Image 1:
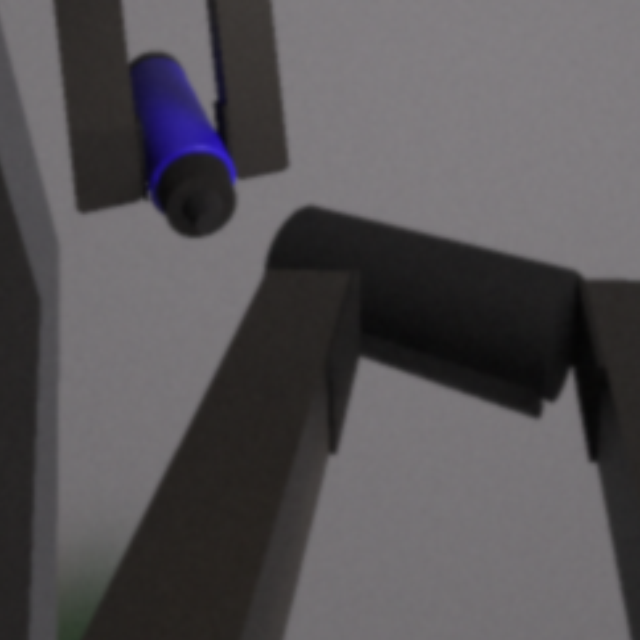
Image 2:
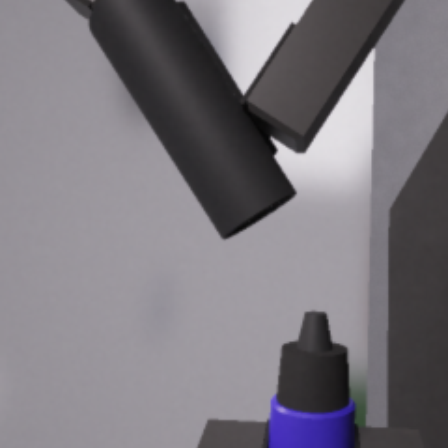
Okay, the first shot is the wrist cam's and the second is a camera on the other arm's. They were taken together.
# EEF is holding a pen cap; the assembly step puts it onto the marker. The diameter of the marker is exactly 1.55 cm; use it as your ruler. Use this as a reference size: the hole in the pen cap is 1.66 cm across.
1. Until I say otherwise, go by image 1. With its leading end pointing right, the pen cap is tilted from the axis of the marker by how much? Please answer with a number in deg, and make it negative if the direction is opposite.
-33
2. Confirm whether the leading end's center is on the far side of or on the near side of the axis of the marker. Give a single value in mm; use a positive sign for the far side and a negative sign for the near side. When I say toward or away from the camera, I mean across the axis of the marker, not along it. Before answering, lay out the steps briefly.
Image 1: leading end at [298, 256], marker at [208, 222]
Image 2: leading end at [260, 216], marker at [315, 312]
Let g be the gap along the axis, d the offset away from image 1's camera, and s the offset to the right in image 1
s ≈ 11.6 mm
In image 1 it looks 12.3 mm out along the axis: 0.49 g + 0.87 d - 0.07 s = 12.3
In image 2 it looks 19.6 mm out along the axis: 0.99 g + 0.15 d - 0.05 s = 19.6
Solving: g = 19.8 mm, d = 3.9 mm
Answer: 3.9
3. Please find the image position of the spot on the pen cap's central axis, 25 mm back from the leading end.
[417, 291]
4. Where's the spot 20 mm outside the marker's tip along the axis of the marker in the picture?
[228, 275]
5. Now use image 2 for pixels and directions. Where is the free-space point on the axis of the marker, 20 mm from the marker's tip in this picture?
[318, 217]
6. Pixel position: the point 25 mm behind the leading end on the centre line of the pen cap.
[196, 116]
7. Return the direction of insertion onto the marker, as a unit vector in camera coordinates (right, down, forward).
[-0.03, 1.00, 0.01]
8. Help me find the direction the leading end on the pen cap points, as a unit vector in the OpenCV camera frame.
[0.53, 0.84, 0.02]
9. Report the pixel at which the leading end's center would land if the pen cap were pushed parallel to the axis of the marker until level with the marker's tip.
[257, 310]
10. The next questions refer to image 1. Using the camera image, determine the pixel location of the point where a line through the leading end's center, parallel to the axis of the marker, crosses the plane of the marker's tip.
[271, 208]
